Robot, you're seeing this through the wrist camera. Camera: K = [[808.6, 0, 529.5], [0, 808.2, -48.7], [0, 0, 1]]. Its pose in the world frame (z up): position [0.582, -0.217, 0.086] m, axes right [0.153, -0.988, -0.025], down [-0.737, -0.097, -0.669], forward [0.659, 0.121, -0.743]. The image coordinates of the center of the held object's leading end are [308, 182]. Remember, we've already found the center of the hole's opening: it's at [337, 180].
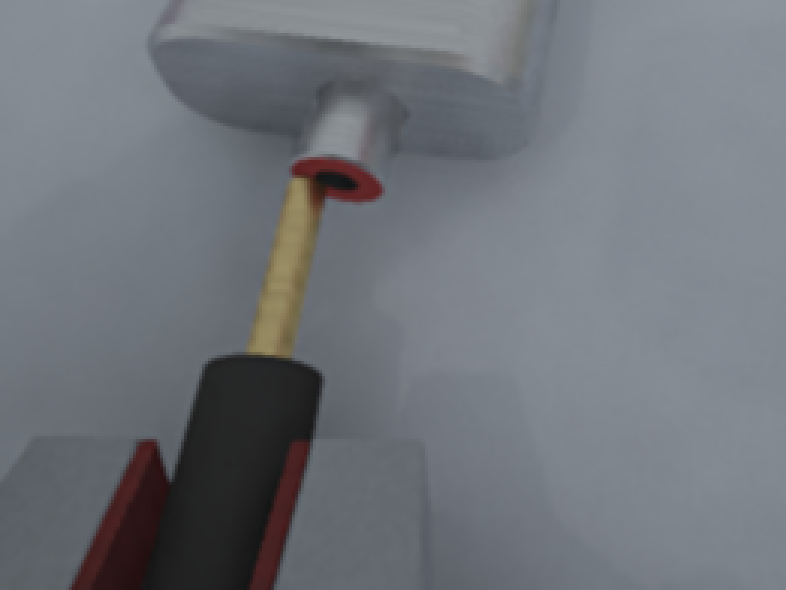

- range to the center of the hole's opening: 8.6 cm
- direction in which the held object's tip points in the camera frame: [0.01, -0.70, 0.72]
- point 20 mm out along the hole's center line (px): [262, 402]
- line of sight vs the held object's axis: 61 deg

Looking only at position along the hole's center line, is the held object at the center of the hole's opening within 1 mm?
yes
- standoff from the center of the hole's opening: 0.4 mm
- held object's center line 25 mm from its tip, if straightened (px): [203, 473]
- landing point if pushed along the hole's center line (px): [309, 179]

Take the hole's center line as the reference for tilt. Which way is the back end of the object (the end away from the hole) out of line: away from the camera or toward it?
Toward it

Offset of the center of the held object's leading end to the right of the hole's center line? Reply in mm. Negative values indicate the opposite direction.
-2.6

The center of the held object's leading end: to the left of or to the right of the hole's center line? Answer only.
left

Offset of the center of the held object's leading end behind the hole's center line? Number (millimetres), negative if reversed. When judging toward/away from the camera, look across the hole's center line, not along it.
1.6

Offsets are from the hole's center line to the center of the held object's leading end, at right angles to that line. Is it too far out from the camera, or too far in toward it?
Too far out from the camera, 1.6 mm.

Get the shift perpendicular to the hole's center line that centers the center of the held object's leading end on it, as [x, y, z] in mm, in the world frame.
[0.0, -3.0, 0.6]

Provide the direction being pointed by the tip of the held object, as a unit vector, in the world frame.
[0.99, 0.14, -0.07]

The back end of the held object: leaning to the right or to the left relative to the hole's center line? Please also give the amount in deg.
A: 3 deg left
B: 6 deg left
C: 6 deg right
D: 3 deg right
C

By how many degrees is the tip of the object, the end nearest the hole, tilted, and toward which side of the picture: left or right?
6° to the left

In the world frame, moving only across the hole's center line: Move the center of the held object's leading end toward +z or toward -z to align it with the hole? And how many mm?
+z, 0.6 mm
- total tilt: 9 deg
